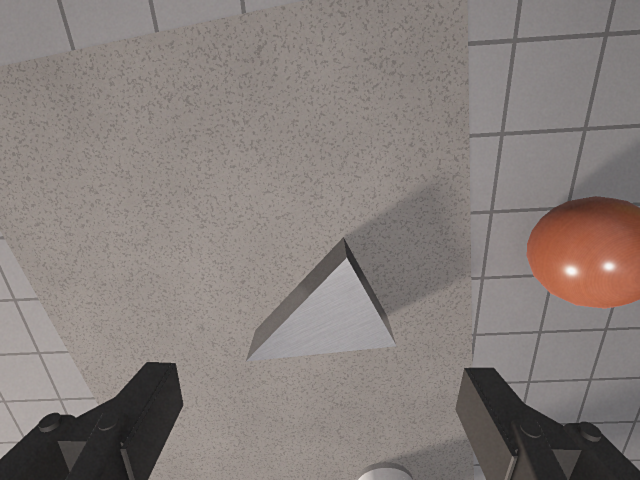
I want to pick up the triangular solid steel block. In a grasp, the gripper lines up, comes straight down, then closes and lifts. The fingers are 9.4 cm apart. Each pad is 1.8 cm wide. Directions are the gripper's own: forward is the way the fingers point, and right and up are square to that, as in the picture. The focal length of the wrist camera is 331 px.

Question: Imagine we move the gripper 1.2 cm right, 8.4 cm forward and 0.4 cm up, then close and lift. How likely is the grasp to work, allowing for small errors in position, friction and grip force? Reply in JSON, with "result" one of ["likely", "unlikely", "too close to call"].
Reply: {"result": "unlikely"}

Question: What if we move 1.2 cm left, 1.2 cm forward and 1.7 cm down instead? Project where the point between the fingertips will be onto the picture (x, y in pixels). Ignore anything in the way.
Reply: [288, 395]

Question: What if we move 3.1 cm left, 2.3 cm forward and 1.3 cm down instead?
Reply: [244, 366]

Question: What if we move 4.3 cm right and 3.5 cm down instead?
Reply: [432, 460]

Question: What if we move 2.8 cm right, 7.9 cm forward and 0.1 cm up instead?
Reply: [371, 275]
